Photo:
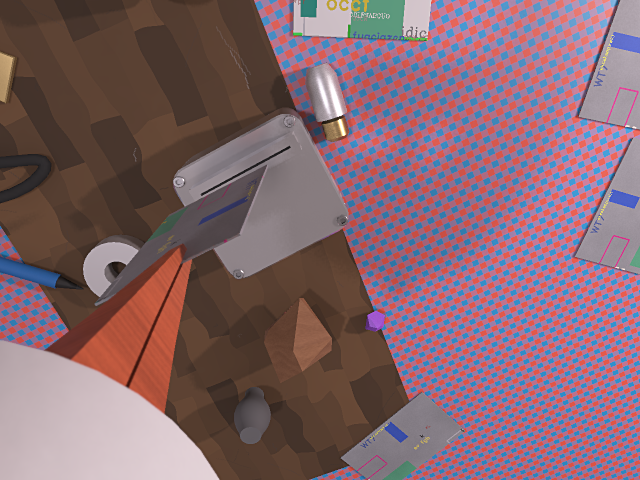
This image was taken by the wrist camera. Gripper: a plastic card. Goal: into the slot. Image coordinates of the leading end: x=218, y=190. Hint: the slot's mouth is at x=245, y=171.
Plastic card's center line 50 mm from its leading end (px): x=192, y=228
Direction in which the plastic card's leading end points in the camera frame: [0.00, -0.38, 0.92]
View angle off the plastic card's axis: 20.2 degrees
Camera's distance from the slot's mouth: 26.8 cm
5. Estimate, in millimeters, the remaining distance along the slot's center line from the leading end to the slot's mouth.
Can't tell exactly from nearly end-on: about 16 to 44 mm. A side view would help.
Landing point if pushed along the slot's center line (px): x=225, y=176
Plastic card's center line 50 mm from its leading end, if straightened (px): x=201, y=223
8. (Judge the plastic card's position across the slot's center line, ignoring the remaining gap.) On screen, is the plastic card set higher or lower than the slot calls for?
lower
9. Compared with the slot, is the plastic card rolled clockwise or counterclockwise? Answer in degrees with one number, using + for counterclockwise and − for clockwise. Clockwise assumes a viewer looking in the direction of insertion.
-0.5
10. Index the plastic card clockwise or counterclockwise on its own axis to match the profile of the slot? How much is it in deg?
Counterclockwise, 0.5 degrees
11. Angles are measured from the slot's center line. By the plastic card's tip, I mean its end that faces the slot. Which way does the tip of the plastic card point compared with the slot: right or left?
Right
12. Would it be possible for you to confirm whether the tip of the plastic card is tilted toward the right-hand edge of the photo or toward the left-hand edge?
It is tilted toward the right-hand edge.
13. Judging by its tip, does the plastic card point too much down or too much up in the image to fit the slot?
up
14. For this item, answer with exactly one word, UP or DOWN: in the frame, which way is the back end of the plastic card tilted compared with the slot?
DOWN
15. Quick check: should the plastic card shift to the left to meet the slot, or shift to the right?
It should shift to the right.
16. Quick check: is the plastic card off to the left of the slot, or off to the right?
It's off to the left.
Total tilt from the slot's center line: 4.4 degrees
